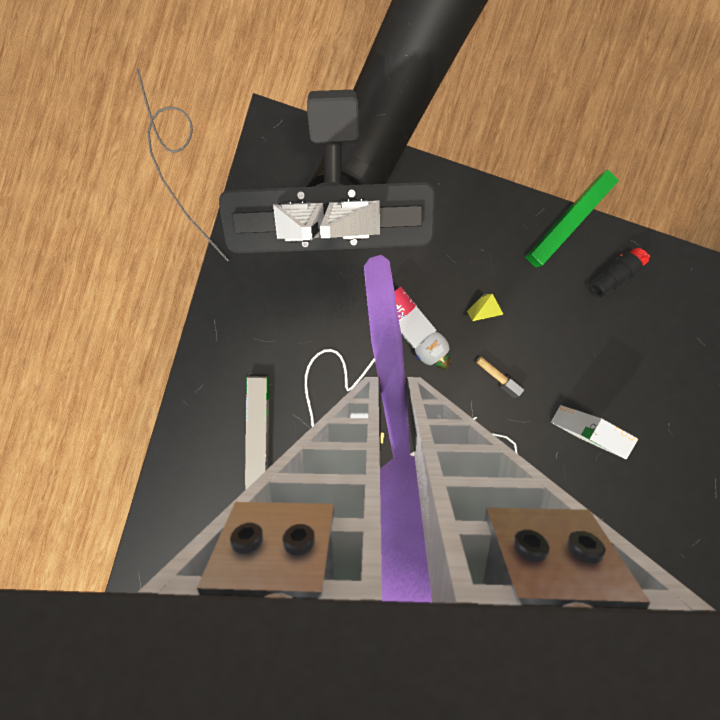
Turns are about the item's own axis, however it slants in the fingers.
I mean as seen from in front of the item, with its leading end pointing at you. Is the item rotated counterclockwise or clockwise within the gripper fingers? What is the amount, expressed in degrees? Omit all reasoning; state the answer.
Clockwise, 16 degrees

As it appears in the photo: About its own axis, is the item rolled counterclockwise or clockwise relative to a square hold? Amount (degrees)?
Counterclockwise, 16 degrees

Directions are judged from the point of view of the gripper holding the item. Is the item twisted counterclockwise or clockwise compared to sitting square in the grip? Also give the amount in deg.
Counterclockwise, 16 degrees

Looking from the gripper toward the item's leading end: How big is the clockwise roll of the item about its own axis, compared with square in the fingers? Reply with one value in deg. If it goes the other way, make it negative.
-16
